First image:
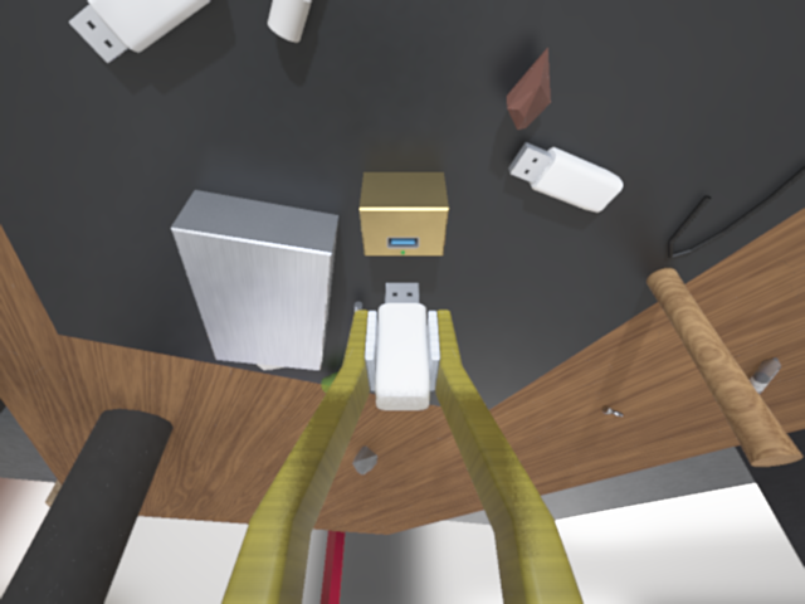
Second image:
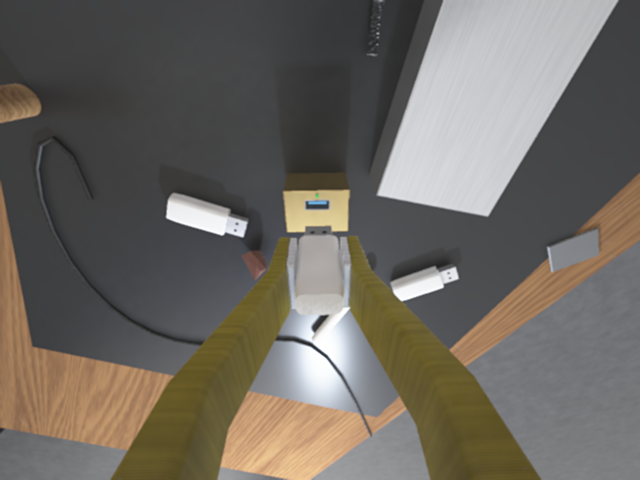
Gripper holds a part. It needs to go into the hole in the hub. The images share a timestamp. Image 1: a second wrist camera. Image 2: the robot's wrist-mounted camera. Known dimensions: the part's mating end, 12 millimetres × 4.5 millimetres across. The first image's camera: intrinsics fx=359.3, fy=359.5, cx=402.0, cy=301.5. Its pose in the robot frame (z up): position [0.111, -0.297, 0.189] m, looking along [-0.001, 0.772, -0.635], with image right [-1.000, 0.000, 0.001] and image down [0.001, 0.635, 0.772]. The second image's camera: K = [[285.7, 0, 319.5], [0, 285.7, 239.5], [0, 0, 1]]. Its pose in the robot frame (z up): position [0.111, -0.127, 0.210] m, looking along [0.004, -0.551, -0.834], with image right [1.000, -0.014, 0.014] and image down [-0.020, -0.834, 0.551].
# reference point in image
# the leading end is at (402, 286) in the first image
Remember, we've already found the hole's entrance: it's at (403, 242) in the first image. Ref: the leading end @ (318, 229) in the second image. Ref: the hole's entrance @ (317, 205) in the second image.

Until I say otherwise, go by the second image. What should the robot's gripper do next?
It's lined up and straight, so slide it straight in.
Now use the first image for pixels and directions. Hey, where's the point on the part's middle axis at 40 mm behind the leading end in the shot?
(402, 383)
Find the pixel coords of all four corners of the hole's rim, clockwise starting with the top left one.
(387, 237), (418, 237), (417, 247), (388, 247)
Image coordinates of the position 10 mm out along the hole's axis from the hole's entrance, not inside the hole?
(403, 259)
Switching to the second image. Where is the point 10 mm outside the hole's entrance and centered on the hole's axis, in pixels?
(317, 214)
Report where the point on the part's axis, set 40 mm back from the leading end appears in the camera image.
(319, 291)
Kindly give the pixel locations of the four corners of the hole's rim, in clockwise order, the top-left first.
(305, 200), (329, 200), (329, 209), (305, 209)
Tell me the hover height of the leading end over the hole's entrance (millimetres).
25.0 mm
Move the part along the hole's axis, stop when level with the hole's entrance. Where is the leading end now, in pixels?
(317, 205)
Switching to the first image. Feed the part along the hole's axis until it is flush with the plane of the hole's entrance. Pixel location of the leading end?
(402, 242)
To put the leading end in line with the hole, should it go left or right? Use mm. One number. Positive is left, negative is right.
-0.3
